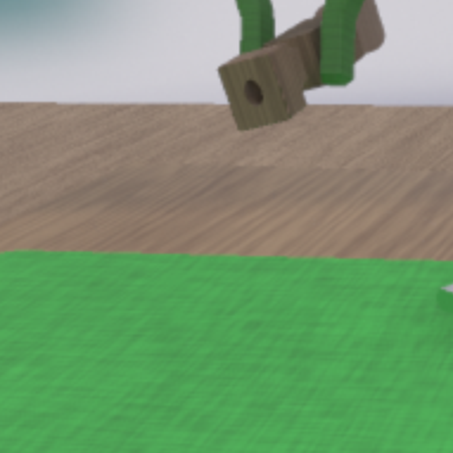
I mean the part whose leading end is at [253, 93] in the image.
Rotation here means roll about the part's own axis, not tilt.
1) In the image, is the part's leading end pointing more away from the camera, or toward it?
Toward
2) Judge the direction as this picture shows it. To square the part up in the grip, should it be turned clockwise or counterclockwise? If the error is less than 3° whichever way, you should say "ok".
Clockwise
